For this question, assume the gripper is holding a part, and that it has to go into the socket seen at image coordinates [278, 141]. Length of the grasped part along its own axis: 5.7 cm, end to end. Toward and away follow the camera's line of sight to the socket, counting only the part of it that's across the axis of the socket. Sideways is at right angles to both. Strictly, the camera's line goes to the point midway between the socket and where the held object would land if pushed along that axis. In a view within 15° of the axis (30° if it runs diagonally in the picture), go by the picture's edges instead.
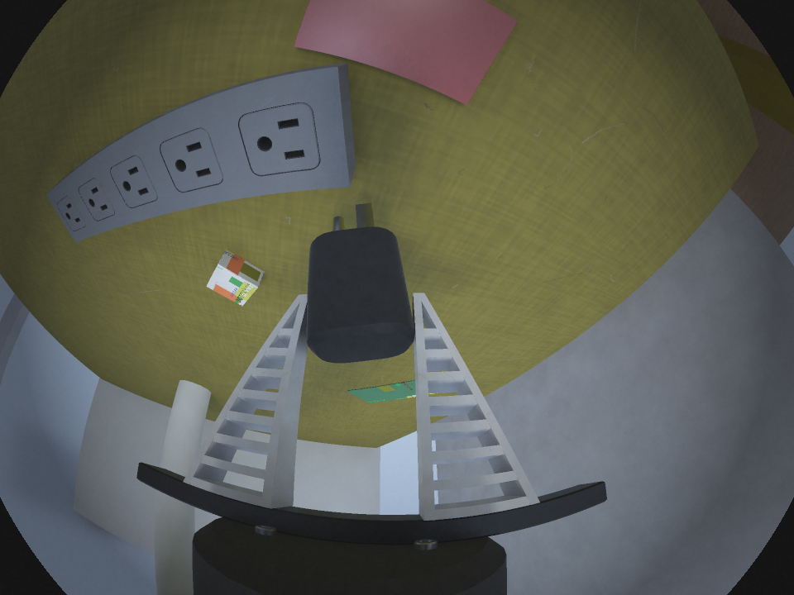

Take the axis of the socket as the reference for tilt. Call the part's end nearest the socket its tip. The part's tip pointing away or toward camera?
toward
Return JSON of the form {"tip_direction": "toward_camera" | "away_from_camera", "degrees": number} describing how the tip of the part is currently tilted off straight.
{"tip_direction": "toward_camera", "degrees": 2}
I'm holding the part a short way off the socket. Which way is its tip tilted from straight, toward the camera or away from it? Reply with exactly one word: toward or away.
toward
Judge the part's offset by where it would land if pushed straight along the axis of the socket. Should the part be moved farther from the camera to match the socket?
No
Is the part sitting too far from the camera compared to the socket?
Yes
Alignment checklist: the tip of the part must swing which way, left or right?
right
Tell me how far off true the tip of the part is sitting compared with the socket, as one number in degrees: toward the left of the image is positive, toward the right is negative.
10°
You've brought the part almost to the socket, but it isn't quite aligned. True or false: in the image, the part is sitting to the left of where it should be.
False
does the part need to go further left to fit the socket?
yes
